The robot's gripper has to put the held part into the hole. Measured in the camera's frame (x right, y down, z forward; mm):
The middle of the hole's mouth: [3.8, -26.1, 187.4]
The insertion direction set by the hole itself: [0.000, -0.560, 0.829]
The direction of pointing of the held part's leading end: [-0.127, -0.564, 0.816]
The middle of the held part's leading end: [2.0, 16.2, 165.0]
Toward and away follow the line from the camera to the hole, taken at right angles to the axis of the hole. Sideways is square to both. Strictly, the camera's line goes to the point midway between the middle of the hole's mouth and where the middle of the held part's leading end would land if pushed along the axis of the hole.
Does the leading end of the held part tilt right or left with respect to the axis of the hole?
Left
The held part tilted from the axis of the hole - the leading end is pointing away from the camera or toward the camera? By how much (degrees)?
Toward, 1°
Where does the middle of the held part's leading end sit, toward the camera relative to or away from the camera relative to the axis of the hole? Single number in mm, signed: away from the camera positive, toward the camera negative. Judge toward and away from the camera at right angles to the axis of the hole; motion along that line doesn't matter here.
22.5
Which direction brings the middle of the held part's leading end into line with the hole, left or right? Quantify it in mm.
Right, 2.5 mm
